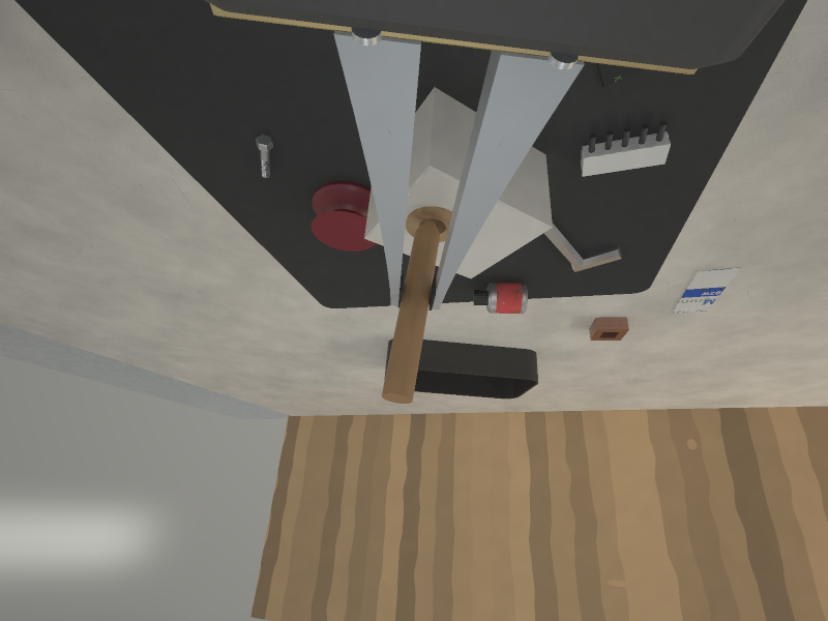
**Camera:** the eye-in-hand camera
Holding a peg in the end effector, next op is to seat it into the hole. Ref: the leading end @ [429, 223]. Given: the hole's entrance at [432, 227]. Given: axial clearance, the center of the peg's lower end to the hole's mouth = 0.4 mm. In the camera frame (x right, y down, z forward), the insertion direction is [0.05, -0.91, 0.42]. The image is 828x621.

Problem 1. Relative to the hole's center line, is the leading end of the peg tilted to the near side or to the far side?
far side
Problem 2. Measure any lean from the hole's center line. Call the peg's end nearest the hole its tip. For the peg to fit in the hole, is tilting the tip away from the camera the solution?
No
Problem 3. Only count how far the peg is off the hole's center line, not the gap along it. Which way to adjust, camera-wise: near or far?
Far.
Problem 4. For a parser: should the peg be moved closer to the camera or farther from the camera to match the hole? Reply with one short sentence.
It should be moved farther from the camera.
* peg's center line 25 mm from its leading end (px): [422, 264]
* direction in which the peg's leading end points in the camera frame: [0.15, -0.87, 0.47]
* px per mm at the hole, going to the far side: 1.2
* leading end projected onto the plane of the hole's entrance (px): [429, 222]
